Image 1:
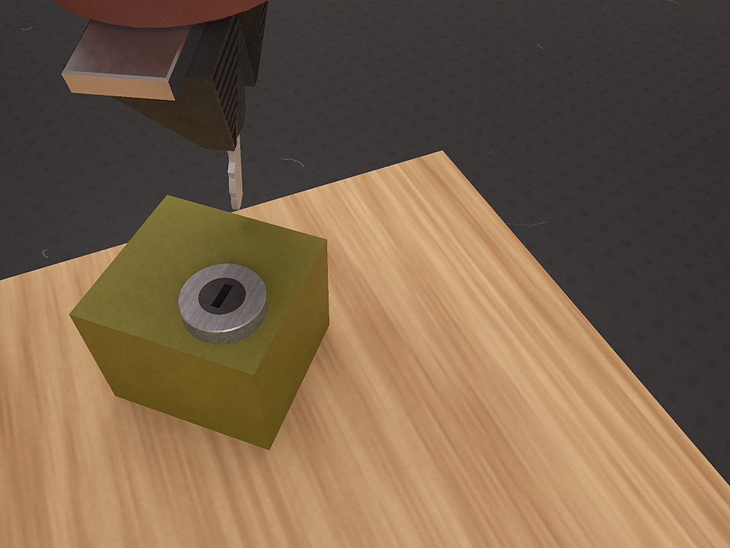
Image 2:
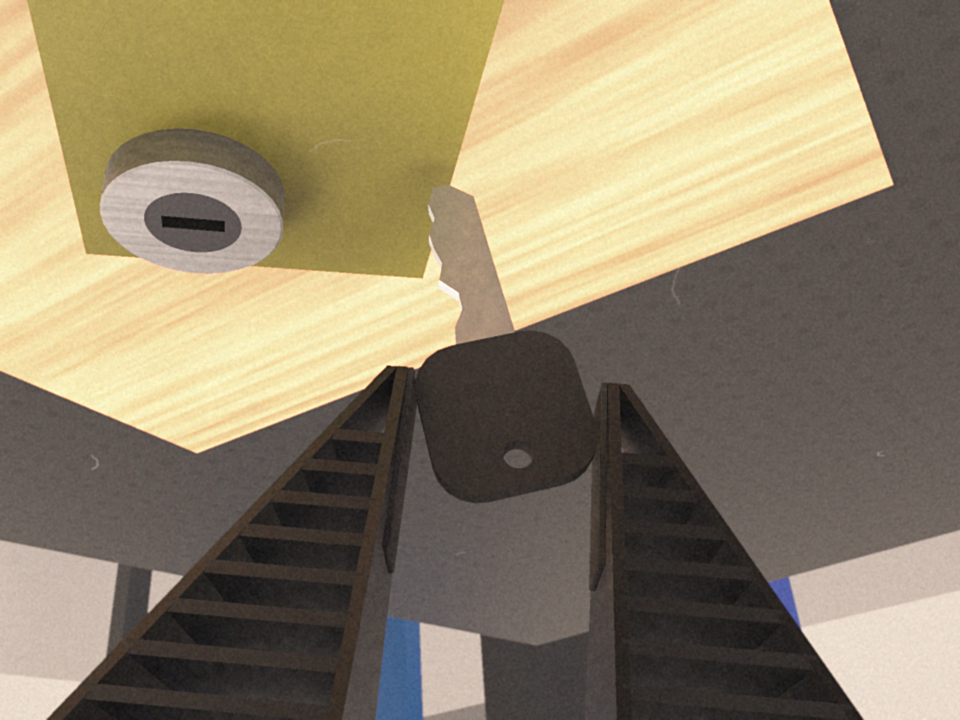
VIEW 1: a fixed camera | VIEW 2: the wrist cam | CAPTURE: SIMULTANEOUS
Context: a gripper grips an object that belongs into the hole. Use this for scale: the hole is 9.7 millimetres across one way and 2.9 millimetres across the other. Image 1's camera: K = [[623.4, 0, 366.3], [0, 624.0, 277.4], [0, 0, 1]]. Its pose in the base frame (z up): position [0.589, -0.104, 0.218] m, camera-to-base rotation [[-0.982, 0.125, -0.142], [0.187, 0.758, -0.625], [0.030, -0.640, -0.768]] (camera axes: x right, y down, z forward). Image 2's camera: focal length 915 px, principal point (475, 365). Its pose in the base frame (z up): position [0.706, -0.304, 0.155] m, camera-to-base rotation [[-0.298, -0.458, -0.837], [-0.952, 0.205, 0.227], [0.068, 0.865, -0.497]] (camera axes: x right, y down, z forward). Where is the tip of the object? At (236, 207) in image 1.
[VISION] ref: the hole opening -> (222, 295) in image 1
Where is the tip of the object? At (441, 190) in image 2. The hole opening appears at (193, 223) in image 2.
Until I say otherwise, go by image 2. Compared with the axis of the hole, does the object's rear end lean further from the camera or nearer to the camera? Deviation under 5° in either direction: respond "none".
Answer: none

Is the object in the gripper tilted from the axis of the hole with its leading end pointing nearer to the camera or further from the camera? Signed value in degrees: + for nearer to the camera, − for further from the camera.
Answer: 0

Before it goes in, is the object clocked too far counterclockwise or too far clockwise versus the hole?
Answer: counterclockwise

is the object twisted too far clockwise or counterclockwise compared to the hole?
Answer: counterclockwise

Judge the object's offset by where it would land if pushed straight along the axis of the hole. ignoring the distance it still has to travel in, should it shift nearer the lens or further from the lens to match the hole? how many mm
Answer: further from the lens, 11.7 mm

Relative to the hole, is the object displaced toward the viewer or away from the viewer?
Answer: Toward the viewer

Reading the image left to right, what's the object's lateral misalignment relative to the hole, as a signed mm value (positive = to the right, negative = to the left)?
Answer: +38.3 mm

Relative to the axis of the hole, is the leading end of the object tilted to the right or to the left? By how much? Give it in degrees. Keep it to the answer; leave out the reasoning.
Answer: 10° left

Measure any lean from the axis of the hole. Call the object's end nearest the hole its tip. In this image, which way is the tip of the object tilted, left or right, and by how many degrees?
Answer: Left, 10 degrees
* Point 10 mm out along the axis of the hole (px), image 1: (217, 275)
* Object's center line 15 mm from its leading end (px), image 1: (234, 171)
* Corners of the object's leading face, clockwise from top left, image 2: (432, 187), (449, 184), (449, 193), (432, 196)
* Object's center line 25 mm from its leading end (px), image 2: (479, 325)
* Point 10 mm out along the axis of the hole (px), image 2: (187, 274)
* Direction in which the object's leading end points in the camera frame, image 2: [-0.24, -0.86, 0.45]
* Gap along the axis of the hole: 0.4 mm
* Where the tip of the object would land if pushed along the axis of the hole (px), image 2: (440, 188)
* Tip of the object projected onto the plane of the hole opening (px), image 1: (236, 208)

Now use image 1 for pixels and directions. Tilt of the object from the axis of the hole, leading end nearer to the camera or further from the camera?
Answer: Nearer

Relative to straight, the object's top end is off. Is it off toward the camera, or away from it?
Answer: away
